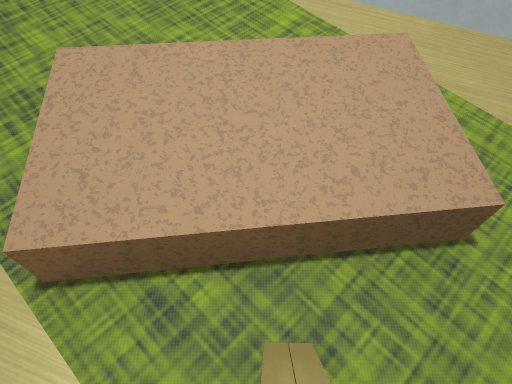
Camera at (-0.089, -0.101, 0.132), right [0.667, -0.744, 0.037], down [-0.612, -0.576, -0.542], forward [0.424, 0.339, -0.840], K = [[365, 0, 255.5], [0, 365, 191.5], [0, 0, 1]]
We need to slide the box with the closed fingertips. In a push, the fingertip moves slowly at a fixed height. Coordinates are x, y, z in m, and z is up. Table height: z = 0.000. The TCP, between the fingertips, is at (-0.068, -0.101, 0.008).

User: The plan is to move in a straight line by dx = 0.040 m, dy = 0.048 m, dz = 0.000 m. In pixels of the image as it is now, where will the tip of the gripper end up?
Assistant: (258, 197)

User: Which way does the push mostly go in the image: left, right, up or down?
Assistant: up

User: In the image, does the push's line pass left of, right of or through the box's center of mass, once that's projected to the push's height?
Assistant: Through it

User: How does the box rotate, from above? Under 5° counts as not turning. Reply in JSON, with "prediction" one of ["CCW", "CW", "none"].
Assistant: {"prediction": "none"}

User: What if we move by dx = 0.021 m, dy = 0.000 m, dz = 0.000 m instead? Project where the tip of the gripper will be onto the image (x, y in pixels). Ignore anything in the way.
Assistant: (327, 315)
